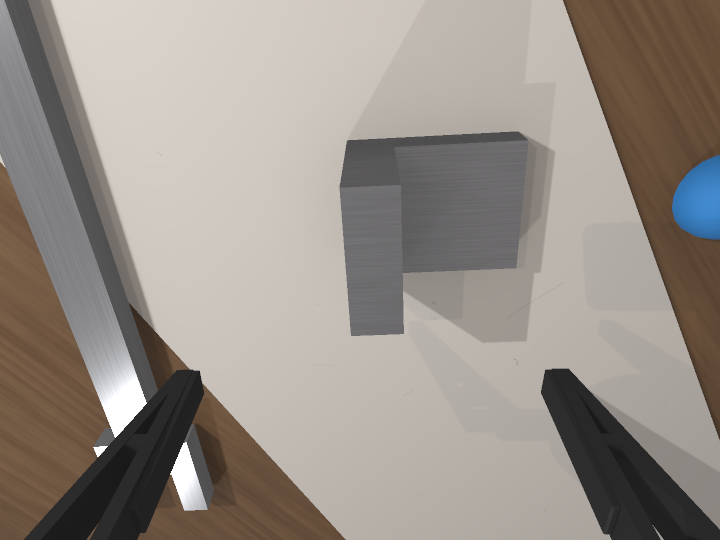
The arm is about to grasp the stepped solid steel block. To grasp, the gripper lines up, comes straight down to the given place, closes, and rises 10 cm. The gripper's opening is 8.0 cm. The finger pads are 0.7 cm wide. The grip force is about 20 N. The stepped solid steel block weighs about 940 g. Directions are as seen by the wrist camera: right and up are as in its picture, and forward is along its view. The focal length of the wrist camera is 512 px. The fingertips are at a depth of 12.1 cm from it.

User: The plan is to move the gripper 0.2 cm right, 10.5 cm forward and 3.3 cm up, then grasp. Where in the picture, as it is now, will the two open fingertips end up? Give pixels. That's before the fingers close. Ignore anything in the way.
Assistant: [279, 255] and [461, 253]

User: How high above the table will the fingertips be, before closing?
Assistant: 1.8 cm

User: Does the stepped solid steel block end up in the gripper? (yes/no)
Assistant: yes
